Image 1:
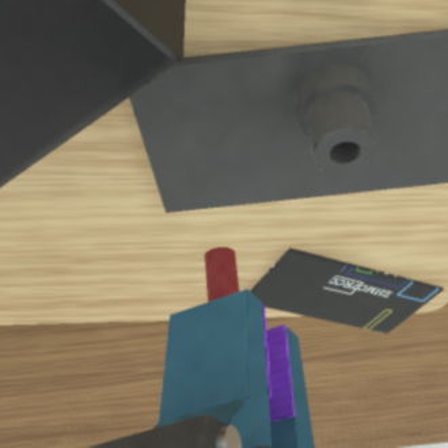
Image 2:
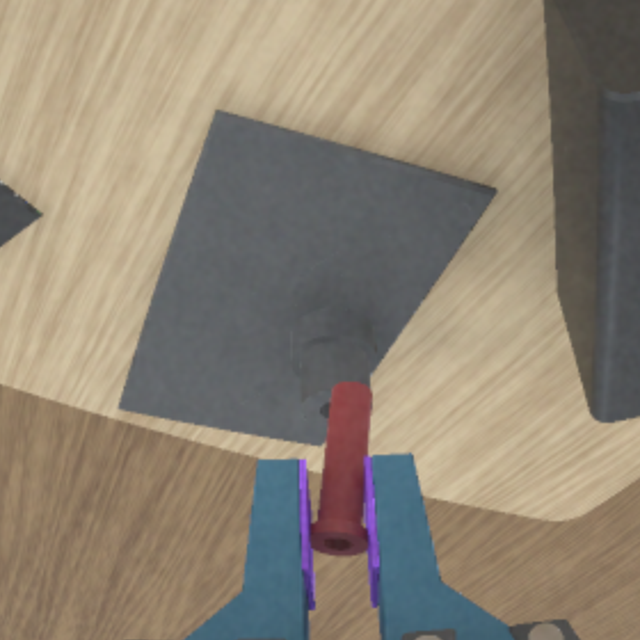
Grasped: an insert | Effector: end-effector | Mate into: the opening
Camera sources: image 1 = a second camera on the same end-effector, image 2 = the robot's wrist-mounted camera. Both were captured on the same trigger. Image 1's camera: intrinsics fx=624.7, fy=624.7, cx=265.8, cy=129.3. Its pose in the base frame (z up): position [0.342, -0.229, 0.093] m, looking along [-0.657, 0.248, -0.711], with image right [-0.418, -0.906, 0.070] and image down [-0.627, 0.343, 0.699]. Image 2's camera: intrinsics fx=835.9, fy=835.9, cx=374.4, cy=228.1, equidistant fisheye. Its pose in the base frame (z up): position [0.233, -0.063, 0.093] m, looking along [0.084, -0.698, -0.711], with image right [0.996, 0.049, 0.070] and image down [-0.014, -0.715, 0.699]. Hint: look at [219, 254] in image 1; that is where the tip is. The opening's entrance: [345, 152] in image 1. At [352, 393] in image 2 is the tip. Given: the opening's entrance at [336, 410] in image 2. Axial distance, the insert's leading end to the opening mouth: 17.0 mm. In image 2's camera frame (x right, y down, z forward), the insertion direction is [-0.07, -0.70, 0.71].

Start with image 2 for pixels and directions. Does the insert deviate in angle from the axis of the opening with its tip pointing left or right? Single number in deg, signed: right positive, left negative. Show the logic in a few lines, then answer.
Tip at [352, 393]
20 mm back along its center line: [341, 501]
If it were straight, that would be at [359, 501]
The difference has a component of 17.6 px left
At about 6.66 px/mm, that's 17.6 / 6.66 = 2.6 mm
Its back end leans asin(2.6 / 20) = 7° that way, so its tip points right
Answer: 7
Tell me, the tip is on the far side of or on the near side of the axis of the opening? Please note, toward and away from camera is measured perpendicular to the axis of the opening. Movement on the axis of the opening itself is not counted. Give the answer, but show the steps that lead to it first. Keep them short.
Image 2: tip at [352, 393], opening at [336, 410]
Image 1: tip at [219, 254], opening at [345, 152]
Let g be the gap along the axis, d the offset away from image 2's camera, and s the offset to the right in image 2
s ≈ 3.0 mm
In image 2 it looks -2.7 mm out along the axis: 0.84 g + 0.55 d - 0.01 s = -2.7
In image 1 it looks -30.9 mm across the axis (right is positive): 0.97 d - 0.25 s = -30.9
Solving: g = 17.2 mm, d = -31.1 mm
Answer: near side
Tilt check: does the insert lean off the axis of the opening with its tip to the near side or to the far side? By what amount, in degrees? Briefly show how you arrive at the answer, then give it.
Tip at [352, 393]
20 mm back along its center line: [341, 501]
If it were straight, that would be at [359, 501]
The difference has a component of 0.1 px to the near side
At about 2.96 px/mm, that's 0.1 / 2.96 = 0.0 mm
Its back end leans asin(0.0 / 20) = 0° that way
Answer: 0°
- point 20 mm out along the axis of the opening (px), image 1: [361, 224]
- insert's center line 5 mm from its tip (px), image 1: [221, 275]
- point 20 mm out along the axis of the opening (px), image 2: [341, 496]
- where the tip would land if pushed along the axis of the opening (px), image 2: [346, 313]
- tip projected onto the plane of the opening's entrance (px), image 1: [218, 193]
